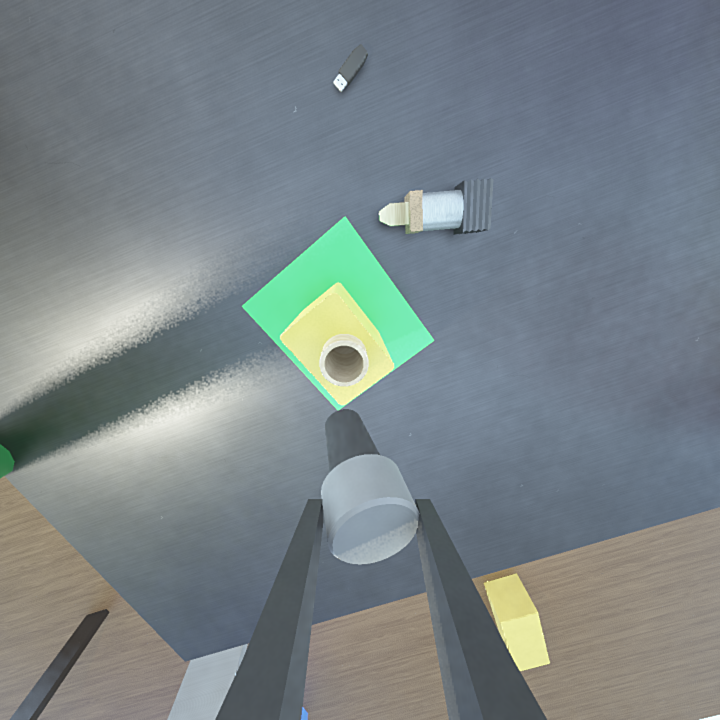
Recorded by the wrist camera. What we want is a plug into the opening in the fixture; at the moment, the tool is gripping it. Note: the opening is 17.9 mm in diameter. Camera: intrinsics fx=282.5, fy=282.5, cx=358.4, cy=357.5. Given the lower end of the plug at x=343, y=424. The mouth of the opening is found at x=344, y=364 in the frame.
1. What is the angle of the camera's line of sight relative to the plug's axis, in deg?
39°
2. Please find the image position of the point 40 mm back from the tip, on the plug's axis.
x=371, y=519
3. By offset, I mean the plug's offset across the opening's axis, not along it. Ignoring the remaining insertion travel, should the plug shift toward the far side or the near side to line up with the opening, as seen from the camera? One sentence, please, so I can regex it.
It should shift toward the near side.
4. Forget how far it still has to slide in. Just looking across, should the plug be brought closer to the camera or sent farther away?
closer
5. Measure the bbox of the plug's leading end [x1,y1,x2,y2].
[324, 409, 361, 439]
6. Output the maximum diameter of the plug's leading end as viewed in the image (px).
37 px
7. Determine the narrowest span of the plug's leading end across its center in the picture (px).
29 px
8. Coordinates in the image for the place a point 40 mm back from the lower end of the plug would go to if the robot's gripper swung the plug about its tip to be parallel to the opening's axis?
x=341, y=510
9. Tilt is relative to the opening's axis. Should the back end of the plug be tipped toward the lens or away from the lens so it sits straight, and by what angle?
Toward the lens, 6°
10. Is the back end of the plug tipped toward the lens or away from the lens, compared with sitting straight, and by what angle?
Away from the lens, 6°
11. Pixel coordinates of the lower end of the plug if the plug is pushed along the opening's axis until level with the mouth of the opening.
x=343, y=394
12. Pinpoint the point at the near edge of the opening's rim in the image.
x=344, y=345
